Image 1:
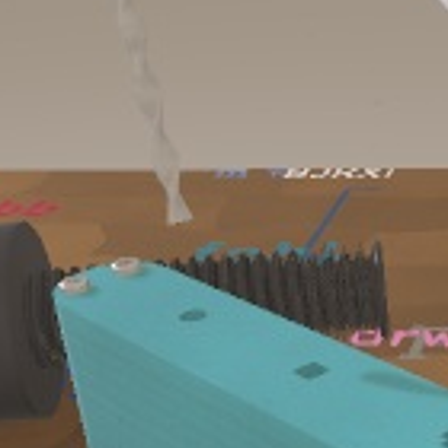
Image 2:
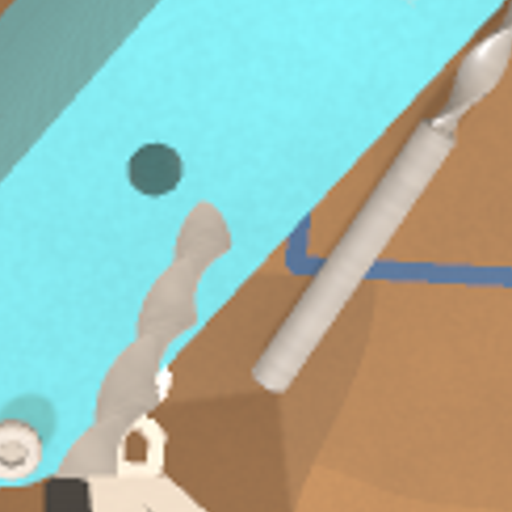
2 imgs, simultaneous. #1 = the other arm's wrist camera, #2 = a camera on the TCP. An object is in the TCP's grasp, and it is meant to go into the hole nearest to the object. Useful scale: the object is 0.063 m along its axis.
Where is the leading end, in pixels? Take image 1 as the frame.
x=181, y=222
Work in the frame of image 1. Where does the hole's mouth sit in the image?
x=193, y=315
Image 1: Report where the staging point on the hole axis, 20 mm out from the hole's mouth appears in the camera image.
x=170, y=182
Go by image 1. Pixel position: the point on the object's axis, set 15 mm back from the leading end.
x=153, y=111
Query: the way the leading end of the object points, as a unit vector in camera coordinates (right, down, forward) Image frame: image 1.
[0.22, 0.96, 0.16]
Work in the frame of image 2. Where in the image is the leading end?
x=213, y=222
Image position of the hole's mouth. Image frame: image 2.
x=155, y=169
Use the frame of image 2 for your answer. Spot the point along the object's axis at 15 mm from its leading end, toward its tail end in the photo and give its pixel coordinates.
x=152, y=347
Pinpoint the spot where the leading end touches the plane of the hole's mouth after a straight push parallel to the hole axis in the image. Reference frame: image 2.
x=192, y=149
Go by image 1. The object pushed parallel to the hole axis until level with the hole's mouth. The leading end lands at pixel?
x=198, y=323
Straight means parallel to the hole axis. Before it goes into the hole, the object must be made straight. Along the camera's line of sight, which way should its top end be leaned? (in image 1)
Toward the camera
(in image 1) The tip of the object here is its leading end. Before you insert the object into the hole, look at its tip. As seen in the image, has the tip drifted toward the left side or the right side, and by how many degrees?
The right side, 4 degrees
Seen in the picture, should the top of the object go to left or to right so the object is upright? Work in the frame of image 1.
right
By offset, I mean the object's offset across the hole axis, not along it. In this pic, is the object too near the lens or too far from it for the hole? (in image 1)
Too near
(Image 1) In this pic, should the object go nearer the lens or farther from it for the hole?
Farther
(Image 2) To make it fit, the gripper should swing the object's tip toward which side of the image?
Left
